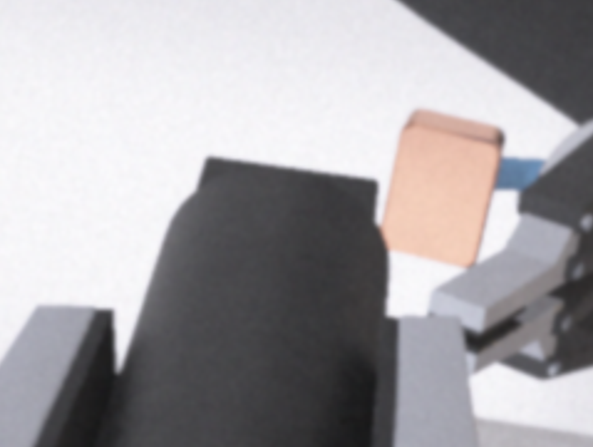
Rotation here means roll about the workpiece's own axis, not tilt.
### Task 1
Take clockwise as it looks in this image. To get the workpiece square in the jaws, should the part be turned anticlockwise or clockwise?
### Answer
anticlockwise
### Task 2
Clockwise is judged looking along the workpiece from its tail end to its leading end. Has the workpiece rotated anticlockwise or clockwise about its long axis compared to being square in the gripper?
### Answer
clockwise
